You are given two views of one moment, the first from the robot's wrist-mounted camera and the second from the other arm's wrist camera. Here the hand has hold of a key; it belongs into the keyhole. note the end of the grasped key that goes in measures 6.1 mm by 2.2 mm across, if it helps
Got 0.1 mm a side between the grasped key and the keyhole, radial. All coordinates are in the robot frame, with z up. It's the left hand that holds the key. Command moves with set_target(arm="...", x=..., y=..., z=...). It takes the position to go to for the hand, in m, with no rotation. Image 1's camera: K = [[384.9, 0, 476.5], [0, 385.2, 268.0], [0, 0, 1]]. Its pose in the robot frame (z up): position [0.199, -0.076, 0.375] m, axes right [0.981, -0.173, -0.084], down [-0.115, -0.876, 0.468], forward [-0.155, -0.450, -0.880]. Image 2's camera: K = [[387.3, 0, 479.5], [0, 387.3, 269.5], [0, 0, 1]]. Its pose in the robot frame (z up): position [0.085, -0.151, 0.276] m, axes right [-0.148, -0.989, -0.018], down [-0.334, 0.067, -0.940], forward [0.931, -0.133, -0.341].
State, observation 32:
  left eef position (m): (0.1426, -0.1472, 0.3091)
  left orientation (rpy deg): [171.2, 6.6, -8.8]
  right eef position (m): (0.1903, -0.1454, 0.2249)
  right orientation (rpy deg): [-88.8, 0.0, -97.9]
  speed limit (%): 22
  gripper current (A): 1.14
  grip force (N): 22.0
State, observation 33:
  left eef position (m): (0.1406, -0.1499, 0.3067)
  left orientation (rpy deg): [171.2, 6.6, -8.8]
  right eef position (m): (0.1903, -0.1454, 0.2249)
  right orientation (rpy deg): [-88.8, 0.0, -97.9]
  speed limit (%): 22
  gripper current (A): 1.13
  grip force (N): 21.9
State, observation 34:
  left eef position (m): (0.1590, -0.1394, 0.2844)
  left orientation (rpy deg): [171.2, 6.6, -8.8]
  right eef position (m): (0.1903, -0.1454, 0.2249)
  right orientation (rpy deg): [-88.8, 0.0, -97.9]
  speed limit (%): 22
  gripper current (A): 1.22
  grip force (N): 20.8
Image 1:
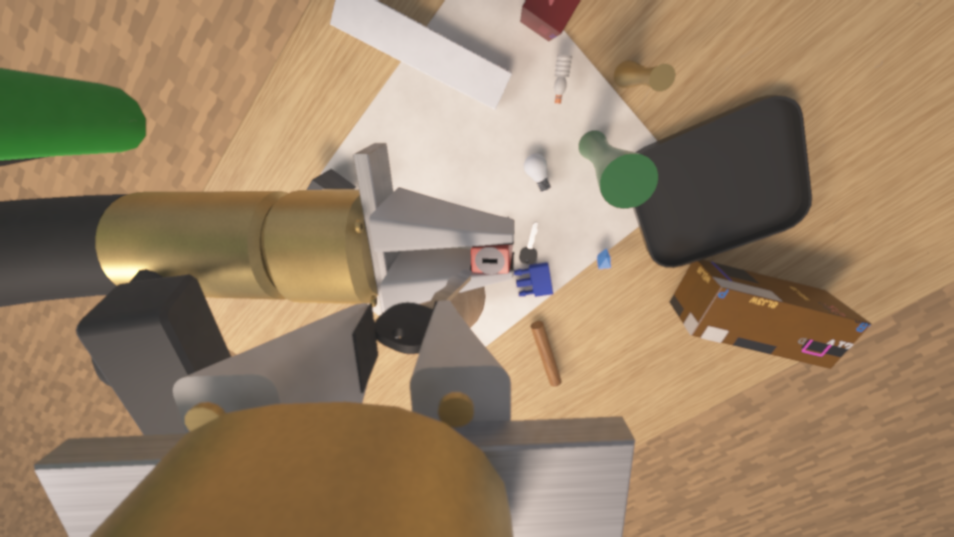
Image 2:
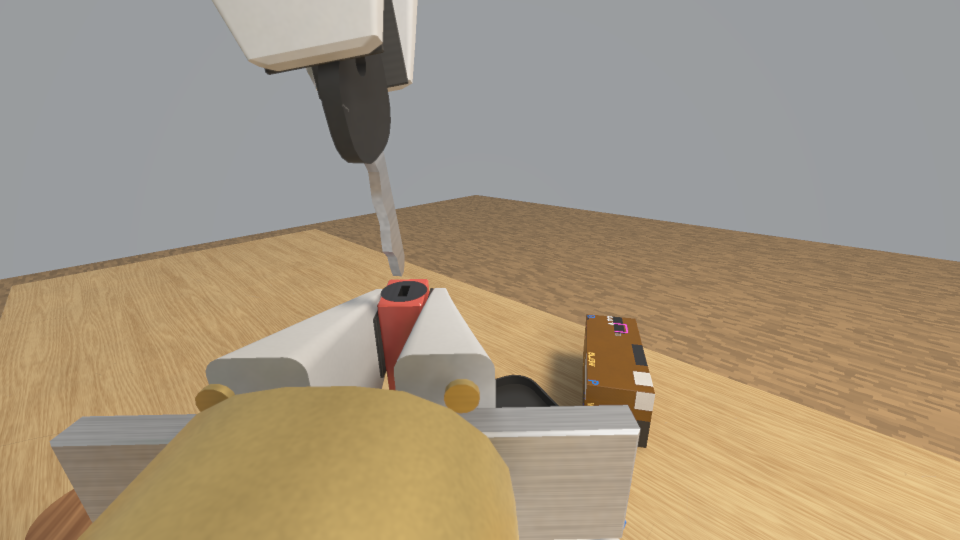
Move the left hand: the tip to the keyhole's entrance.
set_target(arm="left", x=0.1672, y=-0.1398, z=0.2765)
